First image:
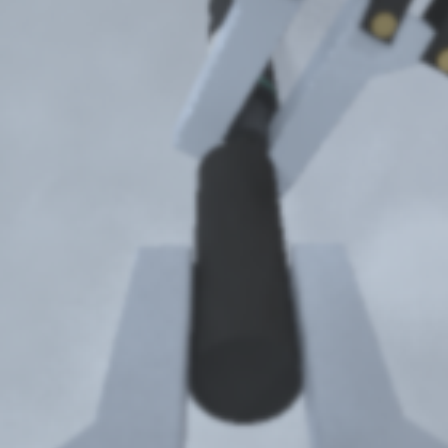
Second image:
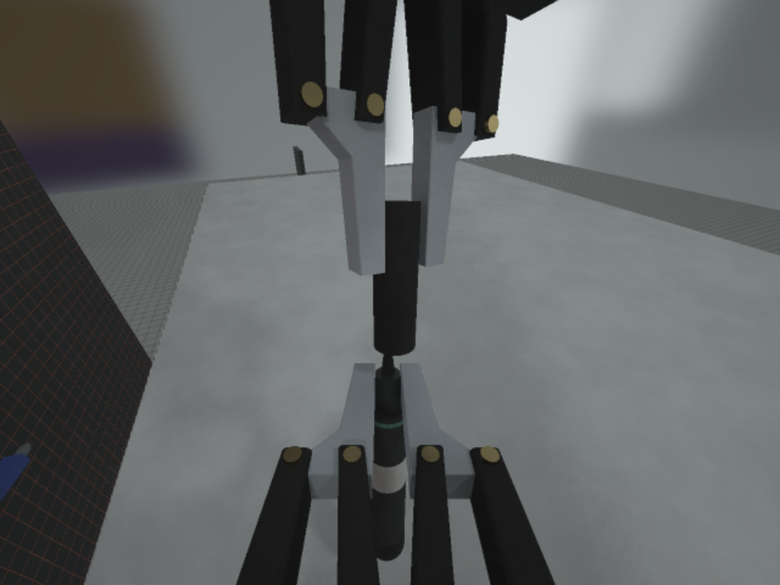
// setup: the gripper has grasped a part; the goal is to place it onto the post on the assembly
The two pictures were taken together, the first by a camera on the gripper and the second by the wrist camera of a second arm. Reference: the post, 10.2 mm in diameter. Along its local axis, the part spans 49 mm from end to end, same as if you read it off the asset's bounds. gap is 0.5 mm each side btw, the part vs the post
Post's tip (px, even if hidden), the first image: x=247, y=172
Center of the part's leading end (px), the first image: x=236, y=174
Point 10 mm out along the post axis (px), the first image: x=249, y=202
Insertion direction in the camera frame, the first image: [-0.02, -0.38, 0.93]
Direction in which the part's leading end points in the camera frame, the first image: [-0.02, -0.38, 0.93]
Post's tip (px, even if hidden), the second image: x=388, y=350
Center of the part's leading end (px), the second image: x=394, y=345
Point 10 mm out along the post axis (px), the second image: x=388, y=325
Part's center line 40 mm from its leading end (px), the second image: x=396, y=230
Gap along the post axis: 2 mm
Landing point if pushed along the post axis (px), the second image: x=394, y=350
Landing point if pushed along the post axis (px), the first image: x=236, y=168

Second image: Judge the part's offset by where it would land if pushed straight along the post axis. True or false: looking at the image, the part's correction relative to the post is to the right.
False

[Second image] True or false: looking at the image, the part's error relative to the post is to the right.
True

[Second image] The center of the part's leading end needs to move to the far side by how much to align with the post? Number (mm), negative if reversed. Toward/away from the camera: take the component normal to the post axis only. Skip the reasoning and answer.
0

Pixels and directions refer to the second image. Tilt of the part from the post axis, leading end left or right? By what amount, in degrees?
0 degrees
